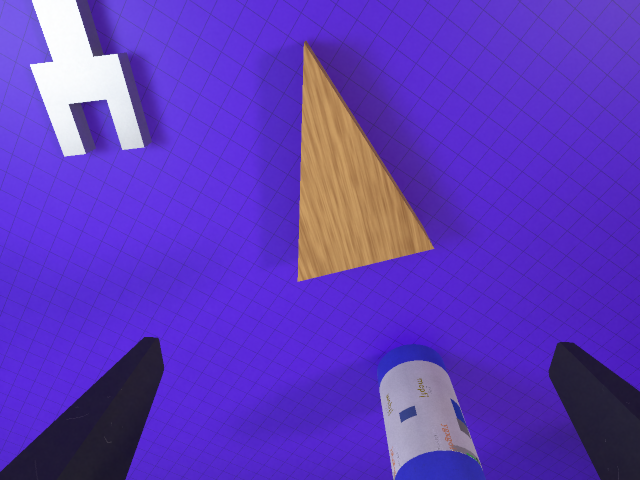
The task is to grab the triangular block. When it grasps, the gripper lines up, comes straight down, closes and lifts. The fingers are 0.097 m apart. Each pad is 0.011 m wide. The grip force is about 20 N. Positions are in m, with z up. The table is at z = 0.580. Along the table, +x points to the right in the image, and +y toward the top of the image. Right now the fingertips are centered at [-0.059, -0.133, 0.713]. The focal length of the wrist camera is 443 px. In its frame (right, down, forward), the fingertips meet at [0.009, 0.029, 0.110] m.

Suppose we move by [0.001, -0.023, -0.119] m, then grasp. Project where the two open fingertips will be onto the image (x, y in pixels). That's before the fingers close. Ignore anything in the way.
[246, 231] and [435, 234]

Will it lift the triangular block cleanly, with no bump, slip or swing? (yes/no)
yes

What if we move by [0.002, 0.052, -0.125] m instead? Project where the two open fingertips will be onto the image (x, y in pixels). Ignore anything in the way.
[239, 75] and [454, 78]

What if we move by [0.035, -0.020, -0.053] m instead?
[309, 299] and [567, 303]

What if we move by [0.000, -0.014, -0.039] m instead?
[205, 308] and [489, 312]

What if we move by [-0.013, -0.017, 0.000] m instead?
[122, 403] and [488, 407]
